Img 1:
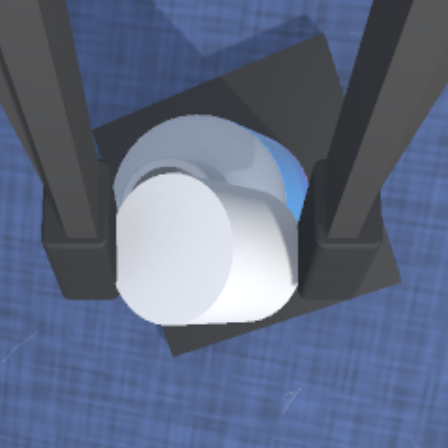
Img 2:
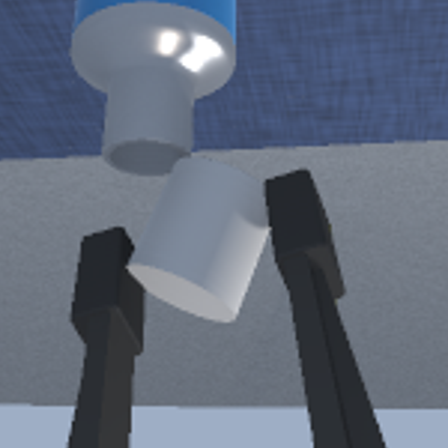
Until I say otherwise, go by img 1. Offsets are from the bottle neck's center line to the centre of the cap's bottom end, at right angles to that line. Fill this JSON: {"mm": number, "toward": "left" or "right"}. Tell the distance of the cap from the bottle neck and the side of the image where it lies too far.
{"mm": 15.5, "toward": "right"}
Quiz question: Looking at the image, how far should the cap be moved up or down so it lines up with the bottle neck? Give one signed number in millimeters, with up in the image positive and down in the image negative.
+8.0 mm
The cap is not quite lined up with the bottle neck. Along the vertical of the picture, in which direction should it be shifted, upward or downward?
Upward
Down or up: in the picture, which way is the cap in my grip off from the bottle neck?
down
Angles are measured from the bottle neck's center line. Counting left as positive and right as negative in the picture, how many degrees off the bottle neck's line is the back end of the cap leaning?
20°
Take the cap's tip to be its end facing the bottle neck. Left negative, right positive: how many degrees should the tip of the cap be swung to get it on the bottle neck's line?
-20°
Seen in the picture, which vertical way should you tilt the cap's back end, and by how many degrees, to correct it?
Down, 5°
